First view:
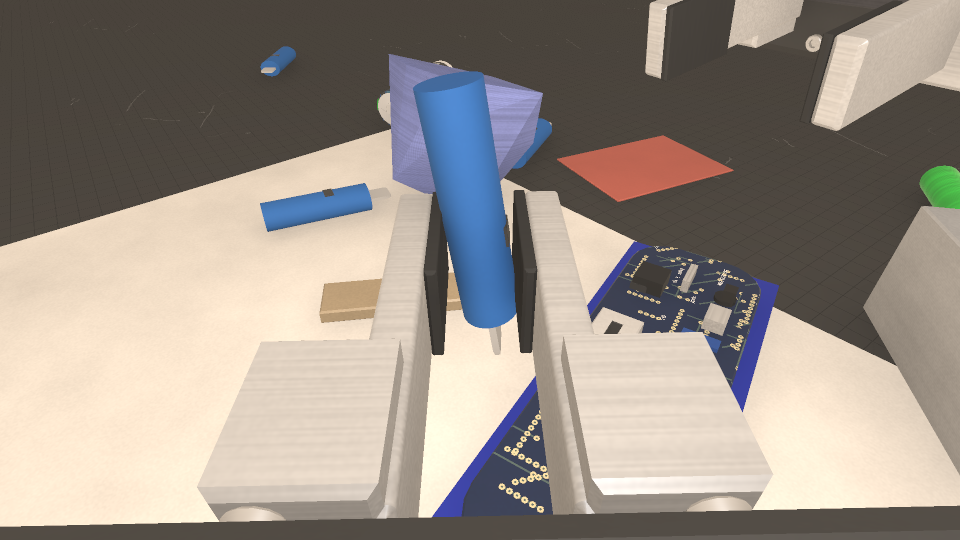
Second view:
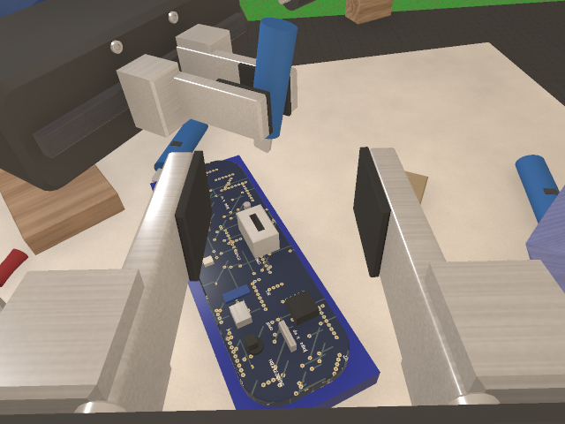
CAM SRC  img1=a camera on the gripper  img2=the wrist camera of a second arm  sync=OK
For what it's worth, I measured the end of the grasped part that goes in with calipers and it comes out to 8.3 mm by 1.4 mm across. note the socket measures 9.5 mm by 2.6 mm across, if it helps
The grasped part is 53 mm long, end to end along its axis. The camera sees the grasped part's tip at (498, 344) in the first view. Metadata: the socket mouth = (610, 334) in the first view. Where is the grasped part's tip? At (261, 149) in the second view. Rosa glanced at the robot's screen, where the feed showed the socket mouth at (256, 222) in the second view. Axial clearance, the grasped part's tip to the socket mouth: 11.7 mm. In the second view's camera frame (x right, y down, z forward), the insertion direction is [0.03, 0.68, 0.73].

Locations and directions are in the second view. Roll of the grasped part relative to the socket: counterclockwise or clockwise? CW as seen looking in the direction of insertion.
Counterclockwise
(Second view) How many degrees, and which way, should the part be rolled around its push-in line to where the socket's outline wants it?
29.9° clockwise.
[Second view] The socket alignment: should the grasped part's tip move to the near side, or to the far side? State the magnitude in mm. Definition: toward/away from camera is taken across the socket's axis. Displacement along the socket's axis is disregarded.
31.7 mm to the near side
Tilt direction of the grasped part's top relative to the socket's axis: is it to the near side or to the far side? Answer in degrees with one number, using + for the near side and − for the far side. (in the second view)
-3.8
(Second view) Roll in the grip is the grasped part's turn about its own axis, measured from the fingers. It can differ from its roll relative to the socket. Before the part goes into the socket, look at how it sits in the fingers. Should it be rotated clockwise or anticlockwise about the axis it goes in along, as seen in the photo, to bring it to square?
It should be rotated anticlockwise.
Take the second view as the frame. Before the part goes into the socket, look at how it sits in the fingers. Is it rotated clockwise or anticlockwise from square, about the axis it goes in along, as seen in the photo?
It's rotated clockwise from square.
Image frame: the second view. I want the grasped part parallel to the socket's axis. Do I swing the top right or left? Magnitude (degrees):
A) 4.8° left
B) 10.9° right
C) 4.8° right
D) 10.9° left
D
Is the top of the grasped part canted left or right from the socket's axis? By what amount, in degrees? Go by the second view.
10.9° right
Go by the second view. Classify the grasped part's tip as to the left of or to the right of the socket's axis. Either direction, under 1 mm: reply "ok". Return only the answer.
Right
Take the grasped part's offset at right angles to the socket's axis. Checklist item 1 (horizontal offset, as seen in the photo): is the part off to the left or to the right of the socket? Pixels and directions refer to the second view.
Right
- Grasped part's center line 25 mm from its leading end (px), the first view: (478, 237)
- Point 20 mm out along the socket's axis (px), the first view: (624, 268)
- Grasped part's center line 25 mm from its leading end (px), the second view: (269, 96)
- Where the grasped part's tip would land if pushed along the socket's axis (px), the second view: (263, 169)
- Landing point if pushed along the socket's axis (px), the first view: (497, 382)
